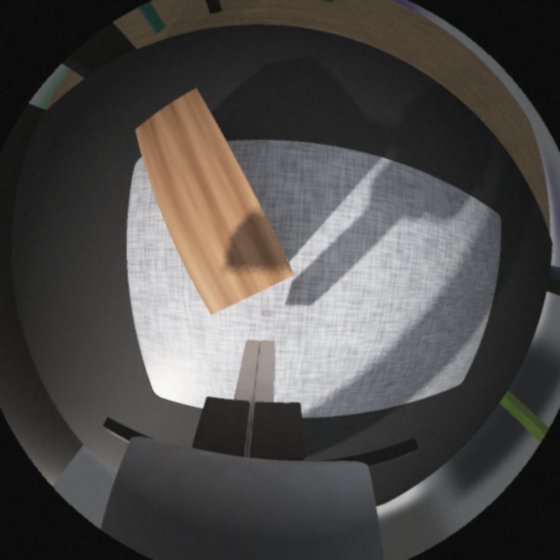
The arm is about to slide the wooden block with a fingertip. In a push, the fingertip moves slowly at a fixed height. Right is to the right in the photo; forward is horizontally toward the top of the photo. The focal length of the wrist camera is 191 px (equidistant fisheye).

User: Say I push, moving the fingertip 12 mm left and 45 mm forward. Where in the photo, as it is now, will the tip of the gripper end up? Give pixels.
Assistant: (234, 268)

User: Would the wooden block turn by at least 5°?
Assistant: No
